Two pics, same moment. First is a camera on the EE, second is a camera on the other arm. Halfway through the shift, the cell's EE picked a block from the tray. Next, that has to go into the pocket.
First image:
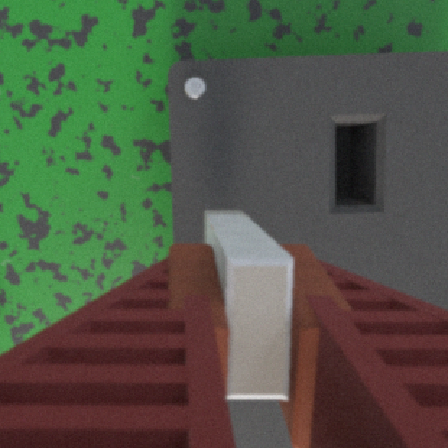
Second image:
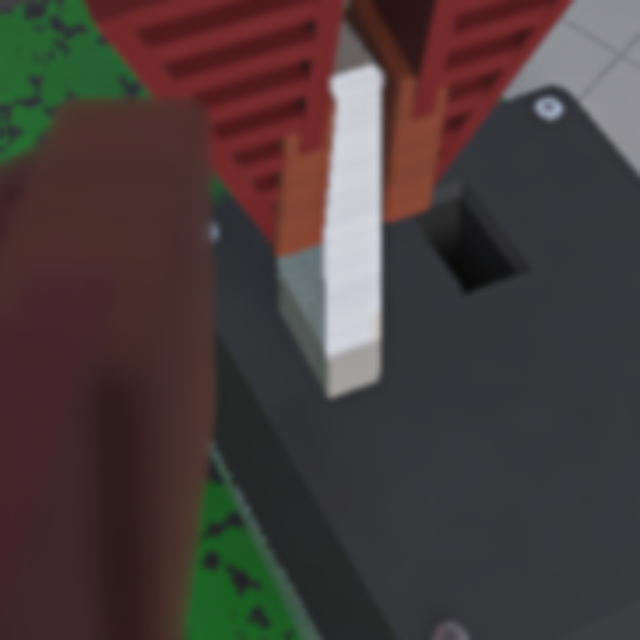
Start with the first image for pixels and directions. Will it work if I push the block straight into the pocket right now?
Not yet. Turn the block 2° counterclockwise, as seen from its tail end. Move the block 29 mm right and 17 mm up in the image. Then guide it straight in.
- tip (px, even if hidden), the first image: (221, 249)
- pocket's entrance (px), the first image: (357, 164)
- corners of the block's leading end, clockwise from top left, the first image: (208, 213), (236, 213), (235, 285), (207, 285)
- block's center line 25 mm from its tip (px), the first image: (233, 274)
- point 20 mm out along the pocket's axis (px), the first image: (391, 166)
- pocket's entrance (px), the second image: (463, 236)
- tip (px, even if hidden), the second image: (329, 348)
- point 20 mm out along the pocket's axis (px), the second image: (467, 138)
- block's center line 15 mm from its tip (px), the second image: (327, 273)
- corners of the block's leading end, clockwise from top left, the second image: (287, 317), (326, 303), (371, 381), (331, 395)
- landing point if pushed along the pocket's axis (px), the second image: (329, 385)
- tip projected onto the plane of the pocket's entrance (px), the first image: (219, 244)
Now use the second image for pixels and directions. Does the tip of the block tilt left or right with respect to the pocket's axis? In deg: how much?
0°
